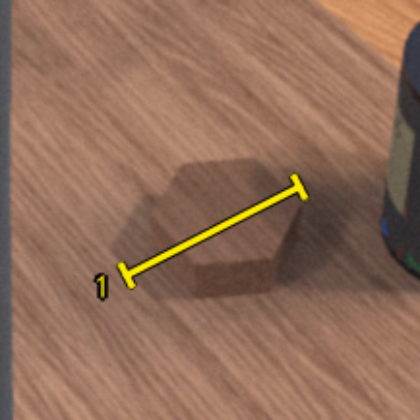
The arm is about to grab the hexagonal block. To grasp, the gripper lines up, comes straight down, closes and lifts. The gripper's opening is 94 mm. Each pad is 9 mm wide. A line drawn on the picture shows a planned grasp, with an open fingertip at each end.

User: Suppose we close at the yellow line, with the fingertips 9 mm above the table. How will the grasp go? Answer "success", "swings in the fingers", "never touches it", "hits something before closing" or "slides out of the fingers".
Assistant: success
